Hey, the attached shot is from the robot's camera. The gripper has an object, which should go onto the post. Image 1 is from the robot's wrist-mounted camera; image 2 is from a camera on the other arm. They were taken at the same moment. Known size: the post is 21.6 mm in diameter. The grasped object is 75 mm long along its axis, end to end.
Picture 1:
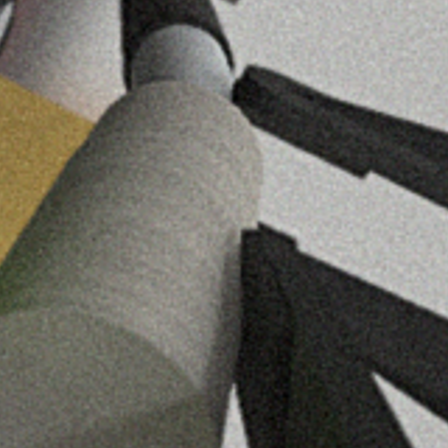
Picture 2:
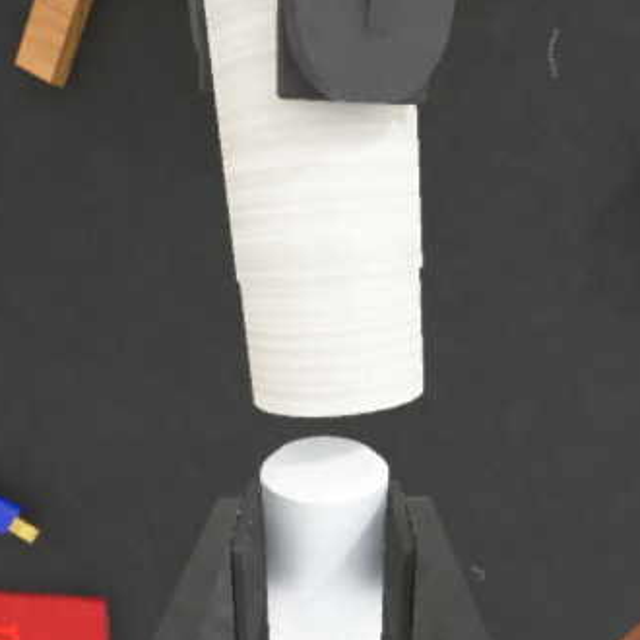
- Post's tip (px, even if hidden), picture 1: (201, 176)
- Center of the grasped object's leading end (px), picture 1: (173, 167)
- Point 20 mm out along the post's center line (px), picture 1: (212, 225)
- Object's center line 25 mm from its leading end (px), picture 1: (148, 231)
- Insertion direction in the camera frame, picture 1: [0.00, -0.44, 0.90]
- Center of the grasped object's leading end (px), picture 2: (338, 394)
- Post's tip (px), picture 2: (324, 459)
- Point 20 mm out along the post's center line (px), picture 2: (323, 345)
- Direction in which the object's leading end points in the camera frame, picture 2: [0.08, 0.94, 0.34]
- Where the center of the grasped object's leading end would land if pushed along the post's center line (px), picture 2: (338, 441)
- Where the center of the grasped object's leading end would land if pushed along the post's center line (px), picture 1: (170, 148)
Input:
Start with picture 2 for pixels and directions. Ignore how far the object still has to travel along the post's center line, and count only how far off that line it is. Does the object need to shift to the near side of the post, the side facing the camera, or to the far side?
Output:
near
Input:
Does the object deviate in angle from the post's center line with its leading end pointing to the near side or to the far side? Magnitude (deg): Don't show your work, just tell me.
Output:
Near side, 10°
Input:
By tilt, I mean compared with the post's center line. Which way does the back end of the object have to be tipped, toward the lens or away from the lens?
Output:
Toward the lens
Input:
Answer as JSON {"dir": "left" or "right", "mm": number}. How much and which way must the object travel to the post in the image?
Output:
{"dir": "left", "mm": 2}
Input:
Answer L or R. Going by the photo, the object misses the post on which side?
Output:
R
